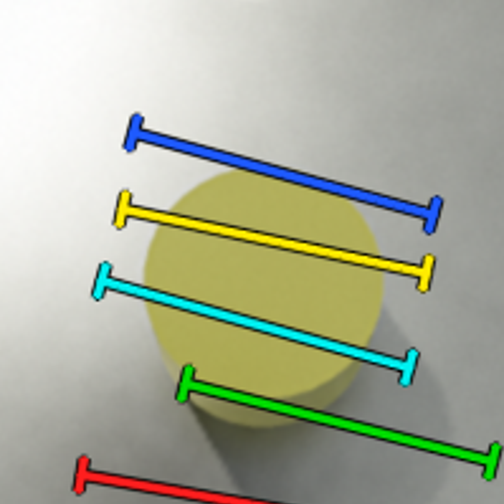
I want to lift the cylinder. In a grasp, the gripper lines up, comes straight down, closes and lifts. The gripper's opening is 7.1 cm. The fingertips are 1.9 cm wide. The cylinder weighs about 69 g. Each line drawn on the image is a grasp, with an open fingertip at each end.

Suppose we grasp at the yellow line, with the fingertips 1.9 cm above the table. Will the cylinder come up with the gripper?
Yes.
